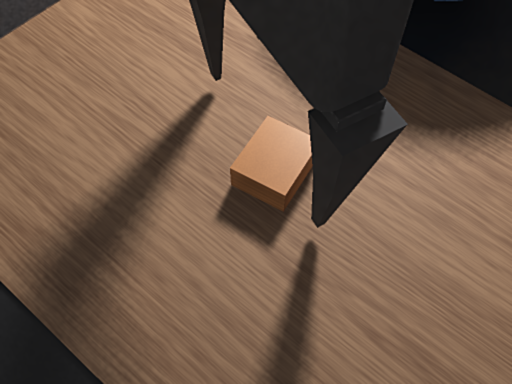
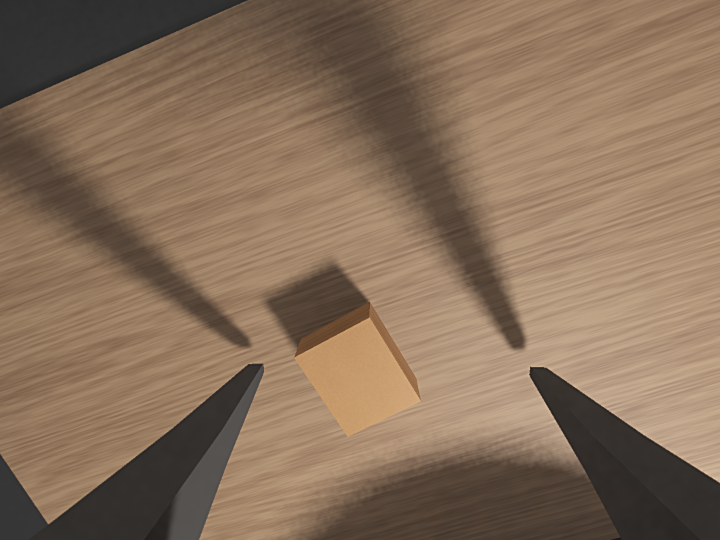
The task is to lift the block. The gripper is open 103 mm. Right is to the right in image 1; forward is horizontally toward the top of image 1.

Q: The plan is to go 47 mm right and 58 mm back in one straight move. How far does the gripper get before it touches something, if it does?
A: About 43 mm
